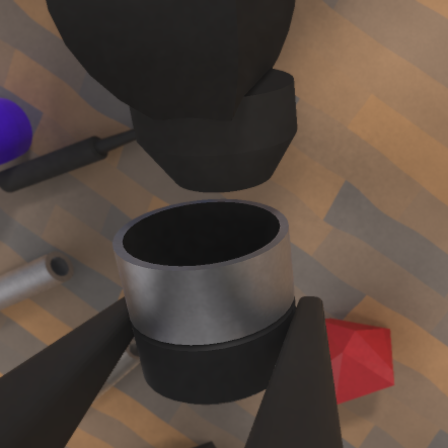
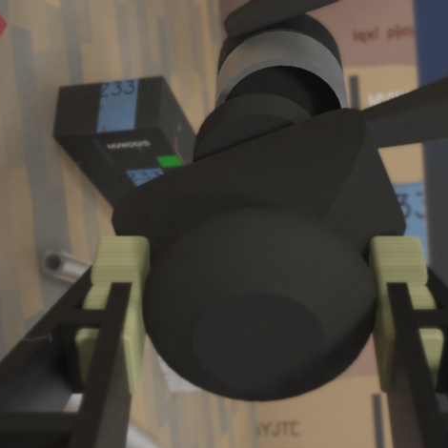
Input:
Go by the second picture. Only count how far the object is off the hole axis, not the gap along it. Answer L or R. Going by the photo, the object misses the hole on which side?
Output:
L

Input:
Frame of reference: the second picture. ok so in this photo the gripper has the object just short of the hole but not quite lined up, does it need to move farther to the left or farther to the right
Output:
farther to the right

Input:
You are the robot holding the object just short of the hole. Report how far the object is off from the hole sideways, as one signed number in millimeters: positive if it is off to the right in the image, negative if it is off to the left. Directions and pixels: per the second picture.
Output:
-4.6 mm

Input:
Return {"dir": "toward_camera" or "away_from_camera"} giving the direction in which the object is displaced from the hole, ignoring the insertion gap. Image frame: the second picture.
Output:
{"dir": "toward_camera"}
